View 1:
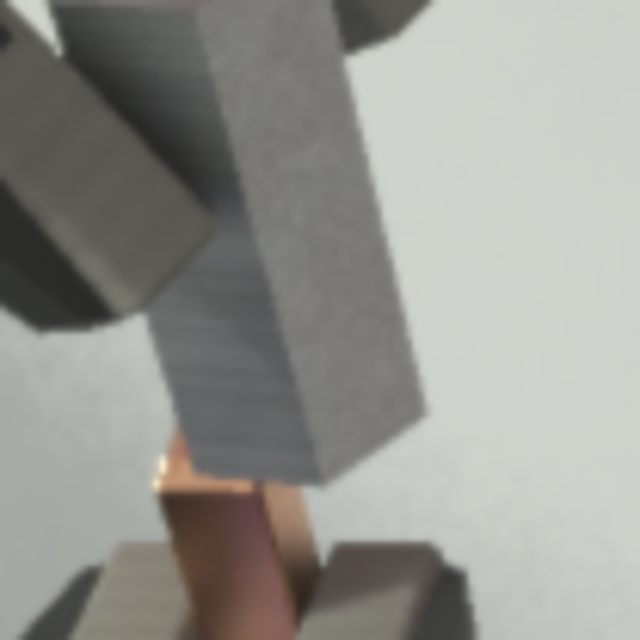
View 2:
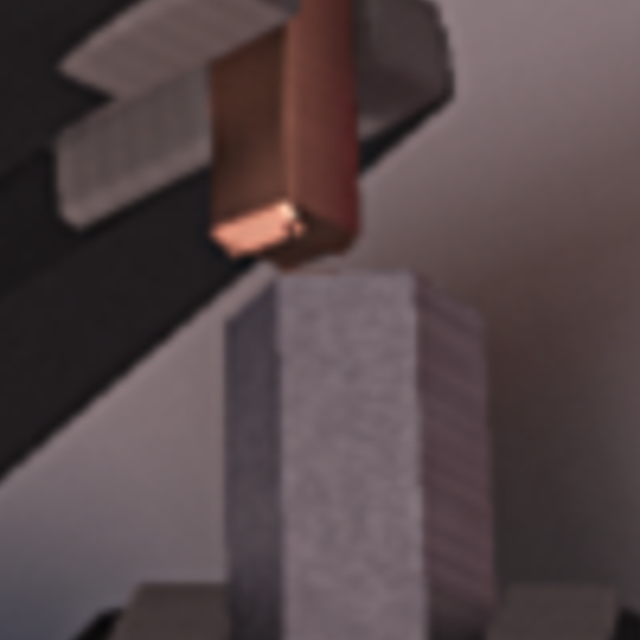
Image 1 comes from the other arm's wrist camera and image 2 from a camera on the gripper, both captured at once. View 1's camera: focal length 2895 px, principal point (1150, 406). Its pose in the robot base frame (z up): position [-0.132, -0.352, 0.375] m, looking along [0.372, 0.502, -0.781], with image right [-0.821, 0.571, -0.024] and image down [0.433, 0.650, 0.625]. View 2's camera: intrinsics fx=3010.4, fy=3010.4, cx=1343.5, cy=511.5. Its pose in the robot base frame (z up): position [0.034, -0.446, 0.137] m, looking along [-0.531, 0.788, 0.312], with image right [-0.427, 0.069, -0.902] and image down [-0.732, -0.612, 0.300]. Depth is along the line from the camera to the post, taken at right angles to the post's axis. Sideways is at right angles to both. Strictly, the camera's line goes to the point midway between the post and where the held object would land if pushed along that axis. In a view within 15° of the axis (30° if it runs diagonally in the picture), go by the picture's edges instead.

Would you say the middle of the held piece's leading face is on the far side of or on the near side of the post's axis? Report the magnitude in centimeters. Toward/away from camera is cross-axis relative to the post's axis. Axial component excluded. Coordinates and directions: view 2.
far side, 0.41 cm

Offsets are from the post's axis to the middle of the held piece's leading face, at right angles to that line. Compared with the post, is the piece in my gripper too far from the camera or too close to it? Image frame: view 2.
It's too far from the camera.

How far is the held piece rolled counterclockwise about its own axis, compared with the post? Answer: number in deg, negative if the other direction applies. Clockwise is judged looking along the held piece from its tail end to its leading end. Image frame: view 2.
-8

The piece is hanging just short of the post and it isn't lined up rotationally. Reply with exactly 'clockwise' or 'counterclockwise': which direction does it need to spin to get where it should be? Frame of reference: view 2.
counterclockwise
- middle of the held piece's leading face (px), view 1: (302, 408)
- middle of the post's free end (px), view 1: (214, 437)
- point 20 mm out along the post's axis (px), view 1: (136, 162)
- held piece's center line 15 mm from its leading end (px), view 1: (245, 202)
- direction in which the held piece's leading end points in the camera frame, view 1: [0.01, 0.75, 0.66]
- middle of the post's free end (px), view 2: (288, 253)
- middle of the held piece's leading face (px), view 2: (353, 315)
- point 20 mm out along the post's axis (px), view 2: (298, 565)
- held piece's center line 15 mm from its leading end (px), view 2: (360, 542)
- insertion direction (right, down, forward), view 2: [-0.14, -0.94, 0.32]
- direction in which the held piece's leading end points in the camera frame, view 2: [-0.14, -0.93, 0.34]
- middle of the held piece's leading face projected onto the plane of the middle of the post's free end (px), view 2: (352, 281)
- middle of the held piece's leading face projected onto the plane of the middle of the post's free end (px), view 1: (309, 437)
